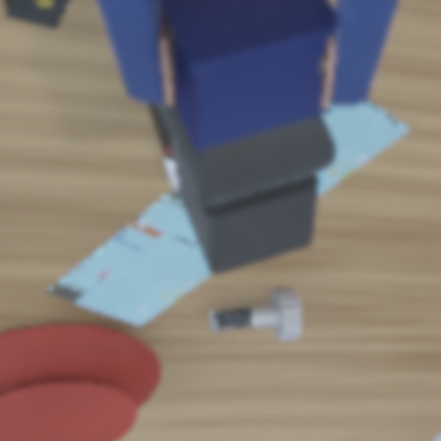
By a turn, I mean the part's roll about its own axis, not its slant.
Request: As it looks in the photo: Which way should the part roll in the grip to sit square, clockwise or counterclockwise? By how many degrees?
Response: clockwise, 20°
